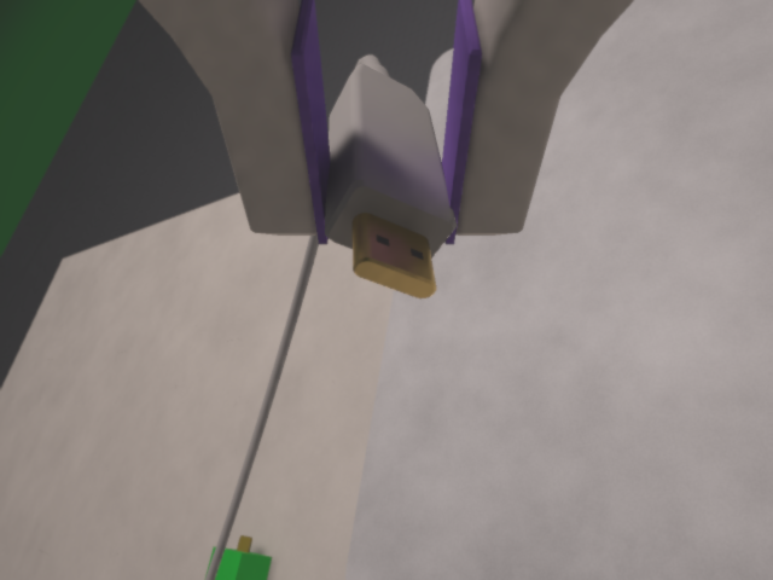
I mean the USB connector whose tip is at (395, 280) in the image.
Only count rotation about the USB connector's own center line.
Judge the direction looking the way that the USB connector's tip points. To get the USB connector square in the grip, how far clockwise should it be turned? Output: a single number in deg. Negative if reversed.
29
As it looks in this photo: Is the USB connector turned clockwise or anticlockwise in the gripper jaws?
clockwise
